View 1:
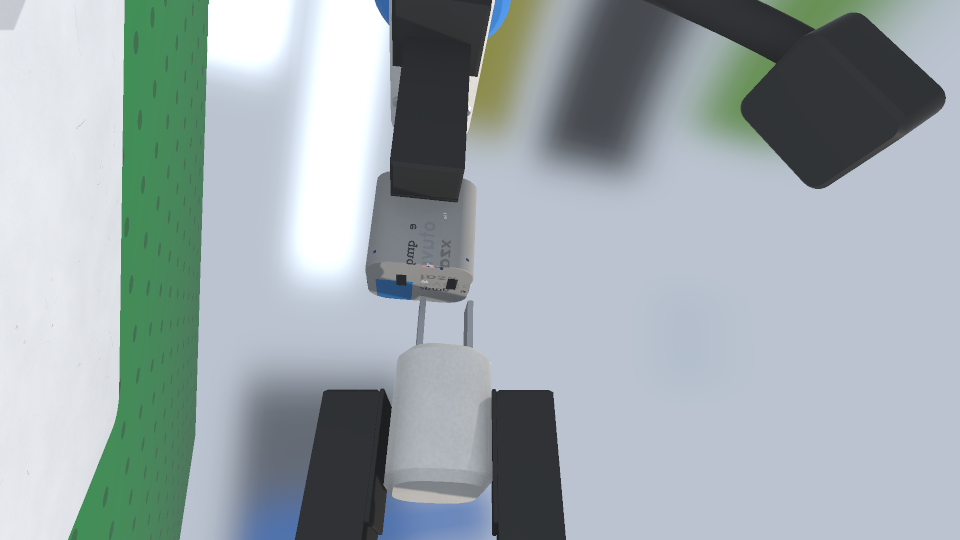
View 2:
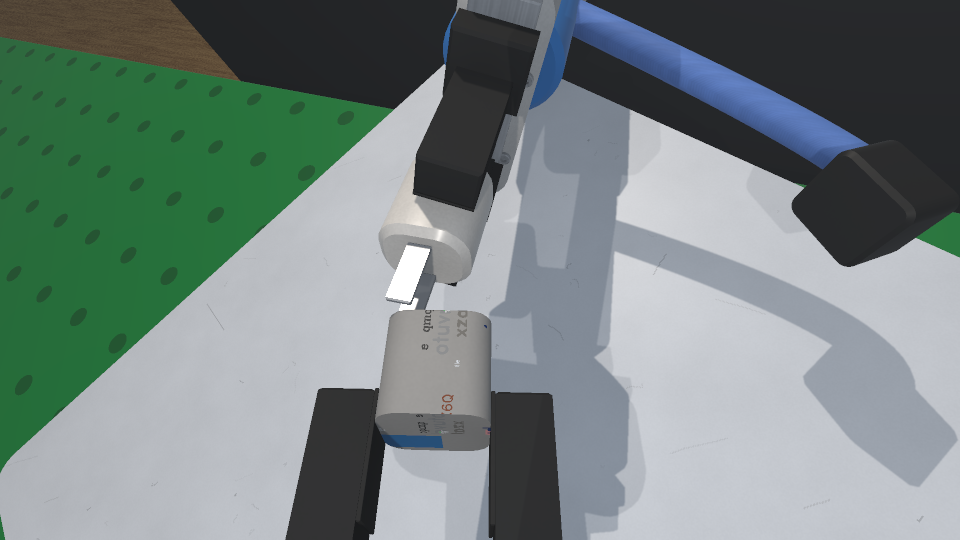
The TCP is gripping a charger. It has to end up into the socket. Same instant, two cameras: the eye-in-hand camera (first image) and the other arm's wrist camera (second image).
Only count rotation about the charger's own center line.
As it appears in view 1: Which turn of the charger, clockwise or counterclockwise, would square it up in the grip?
counterclockwise

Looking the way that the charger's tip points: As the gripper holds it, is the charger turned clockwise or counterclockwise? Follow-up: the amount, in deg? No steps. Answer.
11 deg clockwise

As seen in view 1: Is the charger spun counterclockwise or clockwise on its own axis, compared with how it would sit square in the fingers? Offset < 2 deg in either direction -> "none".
clockwise

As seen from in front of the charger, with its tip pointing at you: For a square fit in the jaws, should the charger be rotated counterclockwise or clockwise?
clockwise
